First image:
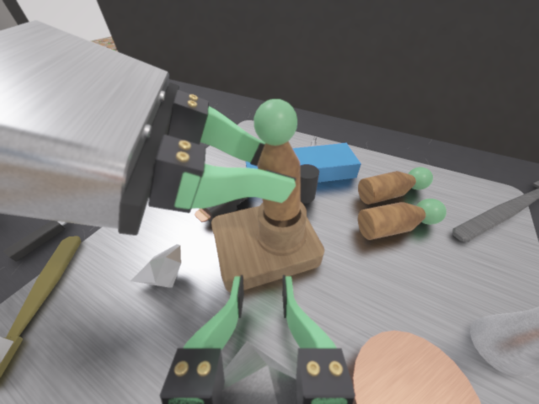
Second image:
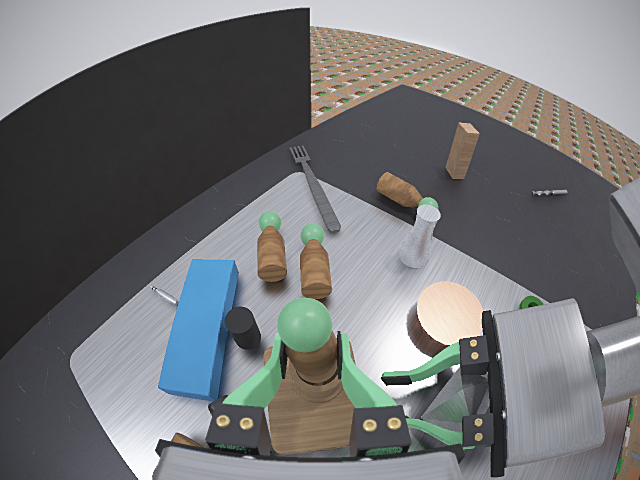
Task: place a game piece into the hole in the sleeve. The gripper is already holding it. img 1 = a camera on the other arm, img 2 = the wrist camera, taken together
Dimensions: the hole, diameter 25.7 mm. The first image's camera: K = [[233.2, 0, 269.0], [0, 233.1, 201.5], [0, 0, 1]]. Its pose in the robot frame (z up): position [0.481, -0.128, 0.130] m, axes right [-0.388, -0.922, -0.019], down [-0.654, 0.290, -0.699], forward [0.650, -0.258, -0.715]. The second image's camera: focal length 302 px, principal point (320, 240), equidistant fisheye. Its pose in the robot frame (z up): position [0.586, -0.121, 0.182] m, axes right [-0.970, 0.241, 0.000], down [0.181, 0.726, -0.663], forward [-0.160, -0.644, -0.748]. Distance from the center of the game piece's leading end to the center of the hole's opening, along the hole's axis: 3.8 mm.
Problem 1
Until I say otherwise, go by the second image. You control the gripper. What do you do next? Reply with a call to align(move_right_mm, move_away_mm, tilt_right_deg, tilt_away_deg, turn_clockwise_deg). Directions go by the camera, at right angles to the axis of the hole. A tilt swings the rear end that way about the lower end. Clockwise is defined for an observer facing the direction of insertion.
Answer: align(0.6, 0.1, 4, 3, 0)

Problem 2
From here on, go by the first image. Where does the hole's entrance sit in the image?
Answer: (282, 212)

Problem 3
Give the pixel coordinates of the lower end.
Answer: (281, 207)

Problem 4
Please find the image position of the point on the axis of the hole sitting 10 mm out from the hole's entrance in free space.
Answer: (282, 201)

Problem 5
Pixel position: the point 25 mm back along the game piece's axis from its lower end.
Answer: (279, 177)

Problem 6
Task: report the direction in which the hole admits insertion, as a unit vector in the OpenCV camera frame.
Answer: [0.02, 0.70, 0.72]

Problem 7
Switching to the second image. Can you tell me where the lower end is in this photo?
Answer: (316, 362)

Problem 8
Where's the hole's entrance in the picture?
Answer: (317, 364)

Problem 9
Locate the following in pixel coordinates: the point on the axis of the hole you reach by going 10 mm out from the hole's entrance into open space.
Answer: (317, 359)

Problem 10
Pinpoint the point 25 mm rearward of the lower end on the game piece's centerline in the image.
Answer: (312, 349)

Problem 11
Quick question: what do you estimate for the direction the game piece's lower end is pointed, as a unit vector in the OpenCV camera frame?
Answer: [0.07, 0.61, 0.79]

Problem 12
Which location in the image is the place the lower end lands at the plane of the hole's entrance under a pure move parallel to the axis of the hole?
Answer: (316, 364)

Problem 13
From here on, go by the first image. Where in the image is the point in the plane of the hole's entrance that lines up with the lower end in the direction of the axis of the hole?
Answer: (281, 211)

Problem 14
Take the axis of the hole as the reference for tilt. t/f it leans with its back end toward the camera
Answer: false

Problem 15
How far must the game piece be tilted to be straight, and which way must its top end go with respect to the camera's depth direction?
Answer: 3 degrees, top end toward the camera
